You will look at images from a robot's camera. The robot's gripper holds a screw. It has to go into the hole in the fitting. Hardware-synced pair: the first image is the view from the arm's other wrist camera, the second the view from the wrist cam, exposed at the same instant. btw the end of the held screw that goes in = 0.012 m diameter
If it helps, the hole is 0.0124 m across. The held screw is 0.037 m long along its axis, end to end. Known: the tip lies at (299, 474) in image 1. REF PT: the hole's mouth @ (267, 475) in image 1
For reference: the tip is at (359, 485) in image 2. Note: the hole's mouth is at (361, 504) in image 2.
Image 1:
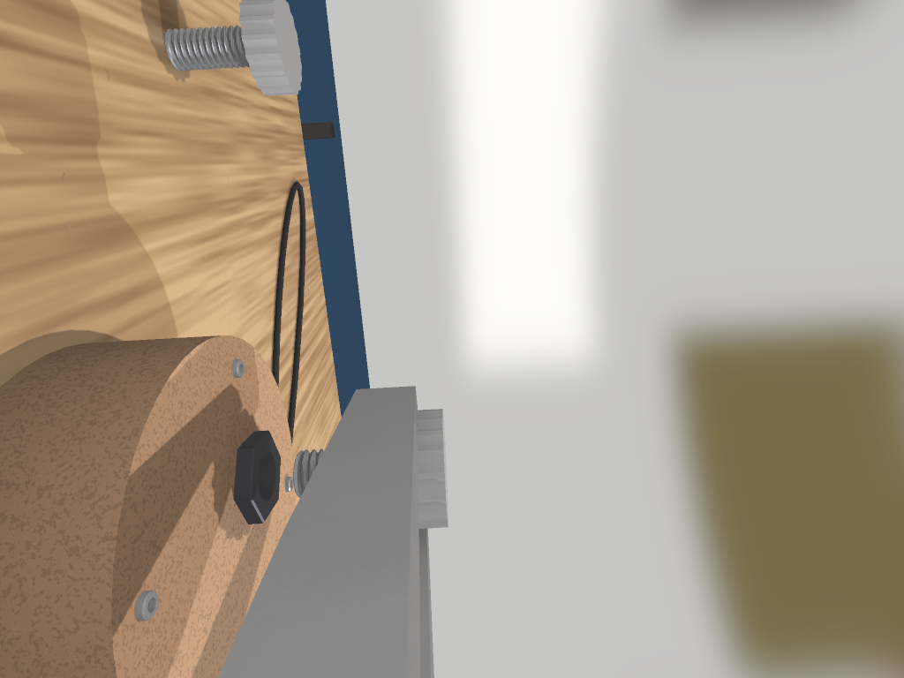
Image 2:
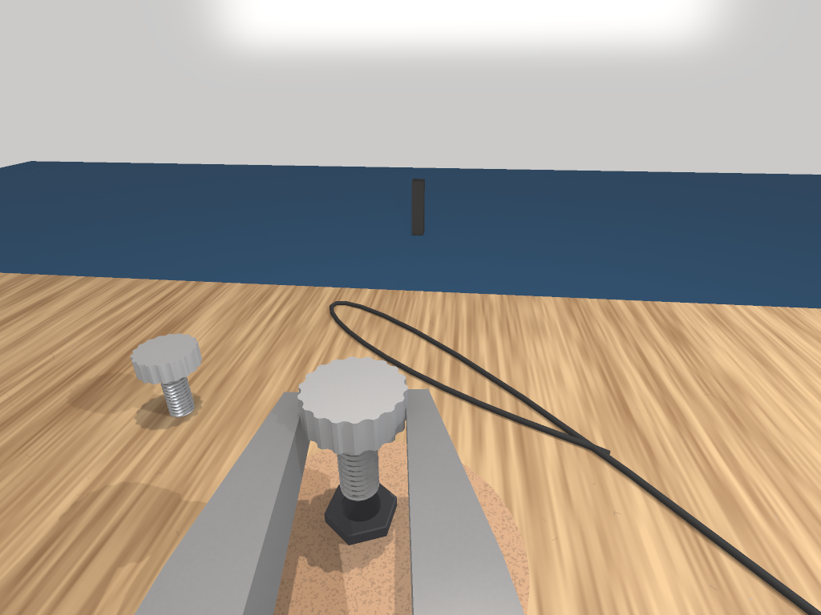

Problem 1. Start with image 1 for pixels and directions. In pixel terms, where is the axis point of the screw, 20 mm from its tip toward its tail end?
(379, 469)
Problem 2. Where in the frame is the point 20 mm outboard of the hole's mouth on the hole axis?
(347, 470)
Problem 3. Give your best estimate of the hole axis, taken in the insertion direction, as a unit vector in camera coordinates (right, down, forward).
[-1.00, 0.06, 0.00]
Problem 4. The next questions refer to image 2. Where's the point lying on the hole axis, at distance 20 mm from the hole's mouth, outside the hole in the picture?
(357, 456)
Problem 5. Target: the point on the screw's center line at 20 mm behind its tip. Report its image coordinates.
(356, 434)
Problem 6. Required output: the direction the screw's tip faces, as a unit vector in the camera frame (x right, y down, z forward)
[0.00, 0.89, 0.46]
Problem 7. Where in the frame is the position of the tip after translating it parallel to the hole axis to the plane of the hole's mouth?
(361, 504)
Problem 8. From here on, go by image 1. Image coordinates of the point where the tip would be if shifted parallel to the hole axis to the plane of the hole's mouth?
(267, 475)
